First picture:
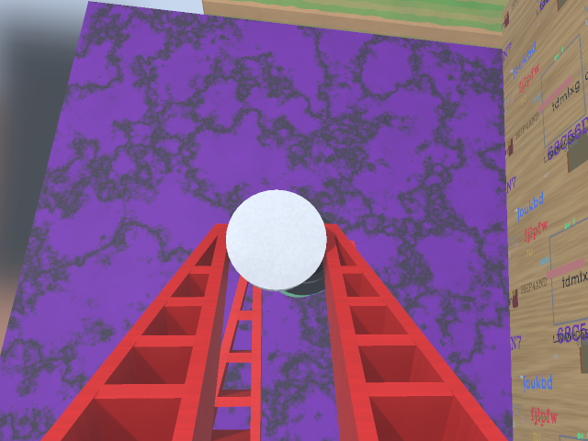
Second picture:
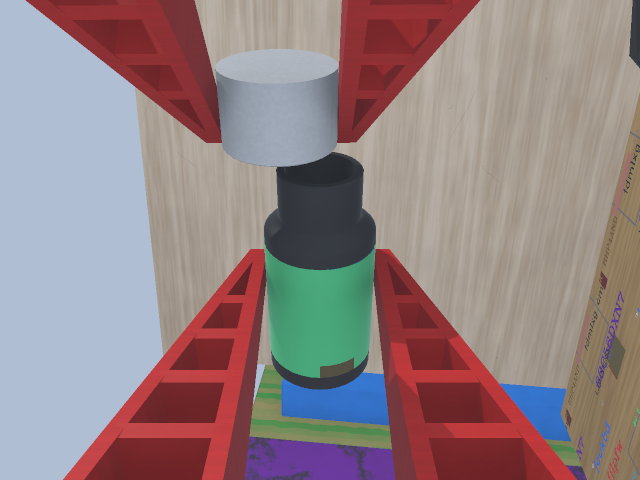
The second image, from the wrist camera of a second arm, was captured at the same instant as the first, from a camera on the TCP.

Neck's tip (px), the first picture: (306, 247)
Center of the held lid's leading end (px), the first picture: (276, 246)
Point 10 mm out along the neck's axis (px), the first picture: (308, 243)
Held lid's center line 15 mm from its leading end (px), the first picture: (276, 239)
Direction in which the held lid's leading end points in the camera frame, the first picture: [-0.04, 0.16, 0.99]
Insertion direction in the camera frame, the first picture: [-0.03, 0.16, 0.99]
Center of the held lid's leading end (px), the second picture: (280, 143)
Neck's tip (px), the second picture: (319, 167)
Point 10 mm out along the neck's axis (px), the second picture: (319, 121)
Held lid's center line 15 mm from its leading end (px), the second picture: (277, 68)
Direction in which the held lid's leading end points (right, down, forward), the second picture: [0.00, 0.84, 0.53]
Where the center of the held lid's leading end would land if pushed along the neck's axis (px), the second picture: (281, 168)
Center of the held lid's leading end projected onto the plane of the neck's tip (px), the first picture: (276, 248)

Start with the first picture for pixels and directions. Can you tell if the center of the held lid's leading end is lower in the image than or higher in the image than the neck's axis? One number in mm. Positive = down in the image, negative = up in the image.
+0.3

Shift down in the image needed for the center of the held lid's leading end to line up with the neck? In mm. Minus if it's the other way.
-0.3
